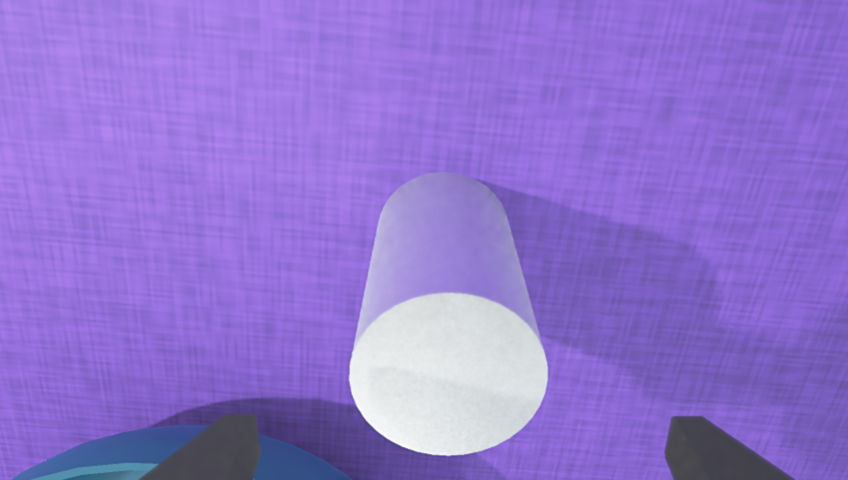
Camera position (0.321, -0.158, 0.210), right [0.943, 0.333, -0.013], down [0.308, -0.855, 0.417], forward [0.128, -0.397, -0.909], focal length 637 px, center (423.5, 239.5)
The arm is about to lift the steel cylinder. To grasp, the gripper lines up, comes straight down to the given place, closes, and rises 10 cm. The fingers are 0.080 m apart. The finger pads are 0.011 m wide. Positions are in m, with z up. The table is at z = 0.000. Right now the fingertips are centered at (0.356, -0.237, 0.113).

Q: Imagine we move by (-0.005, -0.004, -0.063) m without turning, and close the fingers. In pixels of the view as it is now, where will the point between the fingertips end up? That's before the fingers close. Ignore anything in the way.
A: (432, 287)

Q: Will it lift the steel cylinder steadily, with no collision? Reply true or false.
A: true
